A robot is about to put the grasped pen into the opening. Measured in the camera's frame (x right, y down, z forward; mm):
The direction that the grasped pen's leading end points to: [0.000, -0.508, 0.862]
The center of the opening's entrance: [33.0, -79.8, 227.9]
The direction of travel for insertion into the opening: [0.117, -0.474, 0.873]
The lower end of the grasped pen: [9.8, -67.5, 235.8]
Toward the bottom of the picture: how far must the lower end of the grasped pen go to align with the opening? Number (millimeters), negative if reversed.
-14.5
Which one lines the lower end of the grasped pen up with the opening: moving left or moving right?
right
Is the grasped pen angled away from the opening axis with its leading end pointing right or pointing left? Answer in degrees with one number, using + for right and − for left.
-7
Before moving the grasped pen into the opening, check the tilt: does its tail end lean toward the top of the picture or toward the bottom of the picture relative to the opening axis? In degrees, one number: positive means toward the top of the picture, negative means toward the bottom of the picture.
-2
